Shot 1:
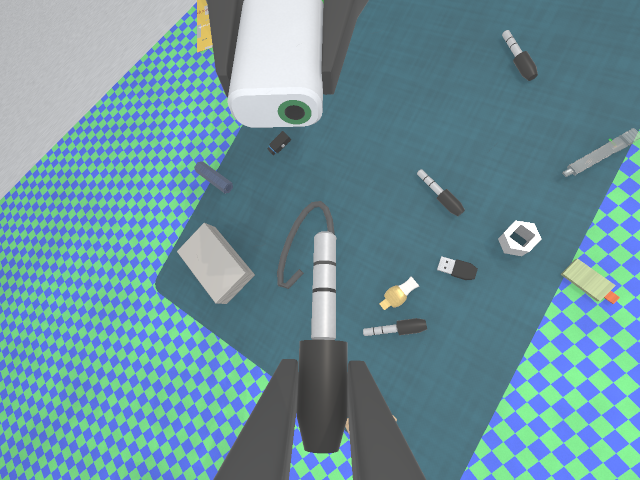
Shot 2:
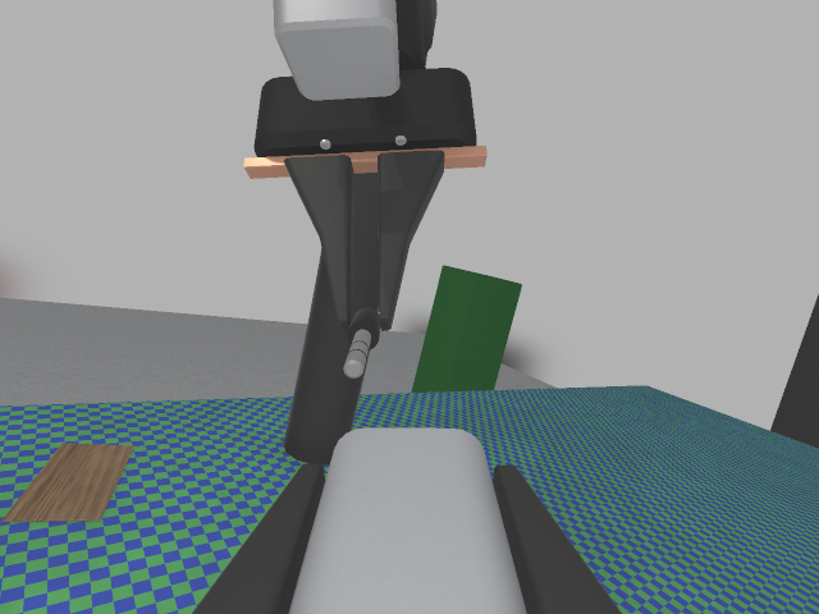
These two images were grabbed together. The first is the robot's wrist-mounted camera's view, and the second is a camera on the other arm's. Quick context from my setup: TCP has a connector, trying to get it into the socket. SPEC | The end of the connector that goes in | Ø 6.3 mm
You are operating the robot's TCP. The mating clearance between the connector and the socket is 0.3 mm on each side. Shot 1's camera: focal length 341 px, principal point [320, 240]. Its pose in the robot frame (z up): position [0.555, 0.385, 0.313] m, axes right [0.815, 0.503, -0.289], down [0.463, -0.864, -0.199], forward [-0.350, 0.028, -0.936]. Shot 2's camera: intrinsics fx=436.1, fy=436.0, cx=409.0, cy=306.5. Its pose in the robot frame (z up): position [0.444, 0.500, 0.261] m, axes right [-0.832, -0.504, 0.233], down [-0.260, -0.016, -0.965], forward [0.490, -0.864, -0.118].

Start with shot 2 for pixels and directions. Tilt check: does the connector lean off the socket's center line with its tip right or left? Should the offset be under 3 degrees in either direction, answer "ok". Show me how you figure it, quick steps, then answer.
Tip at [353, 370]
50 mm back along its center line: [368, 319]
If it were straight, that would be at [368, 319]
The difference has a component of 0.0 px right
At about 2.37 px/mm, that's 0.0 / 2.37 = 0.0 mm
Its tail end leans asin(0.0 / 50) = 0° that way
So: ok

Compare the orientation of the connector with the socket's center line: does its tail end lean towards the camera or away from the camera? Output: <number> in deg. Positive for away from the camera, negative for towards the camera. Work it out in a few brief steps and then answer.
Tip at [353, 370]
50 mm back along its center line: [368, 319]
If it were straight, that would be at [368, 319]
The difference has a component of 0.0 px towards the camera
At about 2.22 px/mm, that's 0.0 / 2.22 = 0.0 mm
Its tail end leans asin(0.0 / 50) = 0° that way
So: 0
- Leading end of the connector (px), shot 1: [325, 234]
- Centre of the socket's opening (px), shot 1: [294, 112]
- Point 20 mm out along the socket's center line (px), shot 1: [291, 161]
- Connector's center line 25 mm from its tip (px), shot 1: [323, 322]
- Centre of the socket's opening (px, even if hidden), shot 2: [378, 463]
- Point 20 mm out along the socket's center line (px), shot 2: [384, 414]
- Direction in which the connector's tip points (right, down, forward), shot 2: [0.00, 0.29, -0.96]
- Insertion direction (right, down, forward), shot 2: [0.00, 0.29, -0.96]
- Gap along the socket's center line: 45.3 mm
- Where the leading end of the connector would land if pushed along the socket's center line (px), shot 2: [326, 461]
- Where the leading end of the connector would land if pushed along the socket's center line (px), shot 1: [327, 111]
